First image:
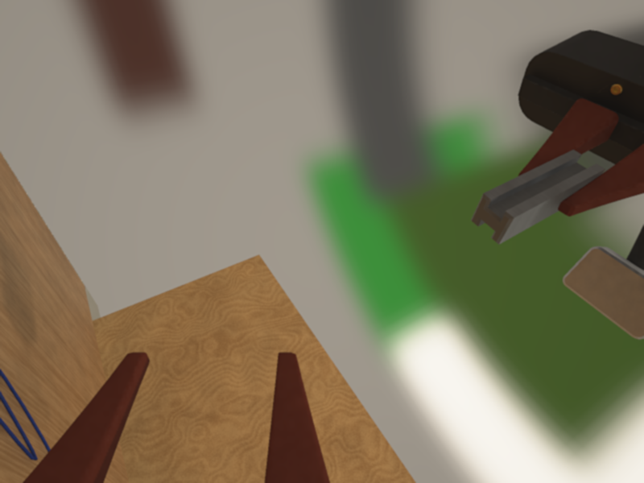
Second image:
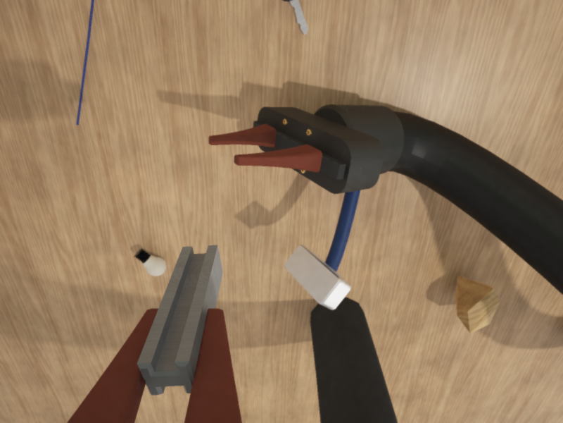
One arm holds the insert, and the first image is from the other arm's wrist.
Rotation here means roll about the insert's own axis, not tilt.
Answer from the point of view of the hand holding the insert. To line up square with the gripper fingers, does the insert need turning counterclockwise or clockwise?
clockwise
